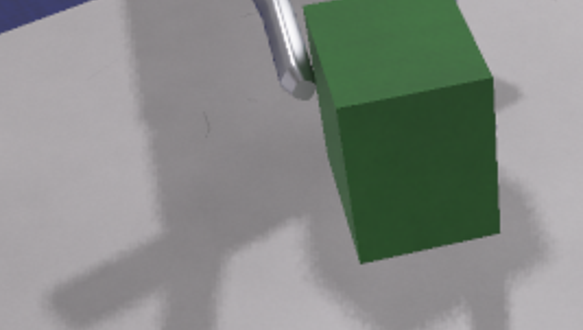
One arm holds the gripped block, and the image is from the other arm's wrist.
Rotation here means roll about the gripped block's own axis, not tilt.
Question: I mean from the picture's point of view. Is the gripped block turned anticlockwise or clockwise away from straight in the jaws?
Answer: Anticlockwise

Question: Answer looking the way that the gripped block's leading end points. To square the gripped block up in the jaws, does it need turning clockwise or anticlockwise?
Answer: Anticlockwise
